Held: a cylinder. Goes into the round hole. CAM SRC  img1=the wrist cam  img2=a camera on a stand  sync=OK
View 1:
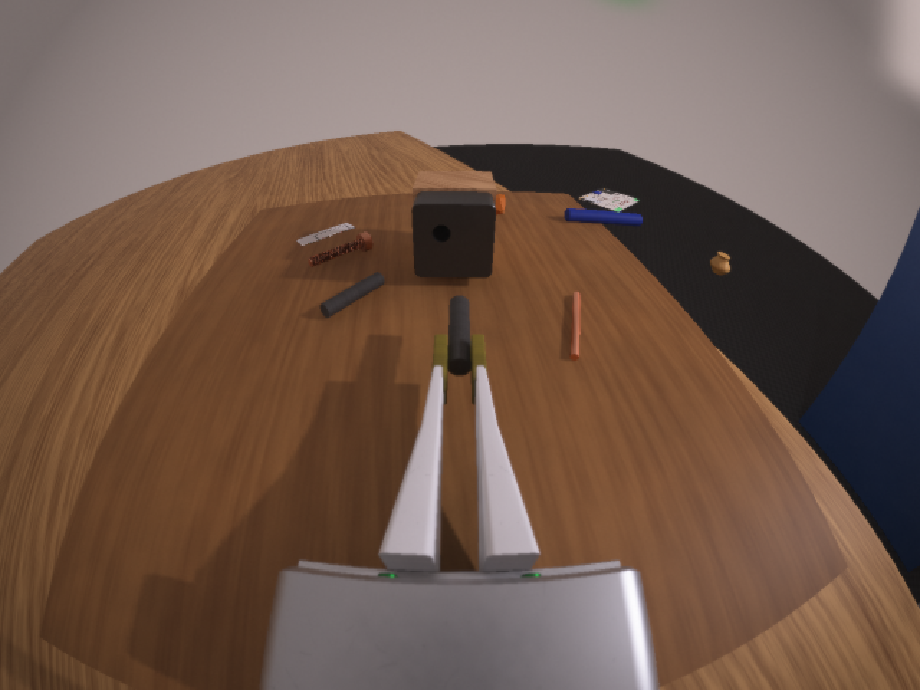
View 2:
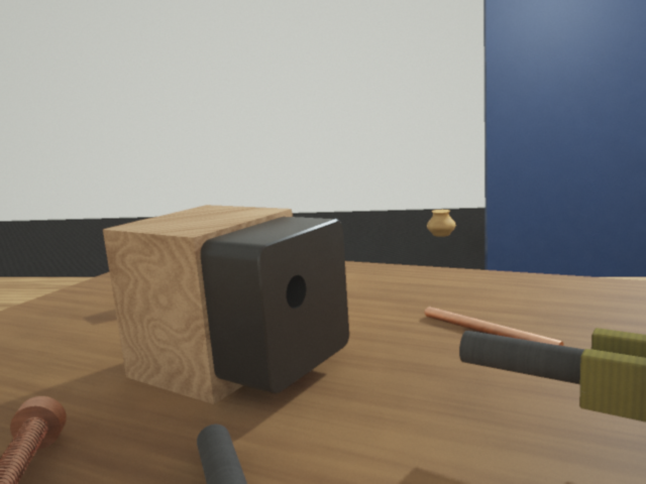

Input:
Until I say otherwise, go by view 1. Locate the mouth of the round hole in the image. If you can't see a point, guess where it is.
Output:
(441, 233)
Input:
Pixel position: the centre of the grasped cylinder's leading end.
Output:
(459, 303)
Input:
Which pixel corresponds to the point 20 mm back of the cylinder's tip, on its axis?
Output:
(459, 326)
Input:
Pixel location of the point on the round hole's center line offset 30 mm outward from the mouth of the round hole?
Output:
(439, 254)
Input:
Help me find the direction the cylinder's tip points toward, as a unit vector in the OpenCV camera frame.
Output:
[0.00, -0.67, 0.75]
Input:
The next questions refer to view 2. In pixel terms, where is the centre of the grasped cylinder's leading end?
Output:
(465, 346)
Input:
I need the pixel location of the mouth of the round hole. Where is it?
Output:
(296, 291)
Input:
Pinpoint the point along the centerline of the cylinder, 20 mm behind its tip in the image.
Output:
(530, 357)
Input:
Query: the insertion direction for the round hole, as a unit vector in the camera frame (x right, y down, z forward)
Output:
[-0.83, -0.07, 0.55]
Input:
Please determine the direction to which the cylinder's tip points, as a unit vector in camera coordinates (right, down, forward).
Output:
[-0.83, -0.07, 0.55]
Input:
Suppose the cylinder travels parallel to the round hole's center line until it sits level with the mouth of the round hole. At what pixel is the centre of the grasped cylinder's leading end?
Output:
(317, 320)
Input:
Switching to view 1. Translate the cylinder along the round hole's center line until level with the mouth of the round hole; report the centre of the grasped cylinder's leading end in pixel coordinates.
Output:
(459, 254)
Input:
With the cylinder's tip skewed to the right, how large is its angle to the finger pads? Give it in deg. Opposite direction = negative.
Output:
0
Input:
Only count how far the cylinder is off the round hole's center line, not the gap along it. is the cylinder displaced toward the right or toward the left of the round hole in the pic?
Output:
toward the right
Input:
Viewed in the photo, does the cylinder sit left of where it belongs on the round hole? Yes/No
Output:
No
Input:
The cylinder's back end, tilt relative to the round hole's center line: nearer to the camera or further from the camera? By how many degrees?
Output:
0°
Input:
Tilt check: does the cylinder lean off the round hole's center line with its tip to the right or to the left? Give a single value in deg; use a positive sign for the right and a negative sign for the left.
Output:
0
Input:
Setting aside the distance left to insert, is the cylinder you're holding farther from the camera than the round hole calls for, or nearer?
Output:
Farther
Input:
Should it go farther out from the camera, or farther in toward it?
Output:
Farther in toward the camera, 14 mm.
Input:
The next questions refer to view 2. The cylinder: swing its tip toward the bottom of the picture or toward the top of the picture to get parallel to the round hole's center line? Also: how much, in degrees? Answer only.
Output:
0°
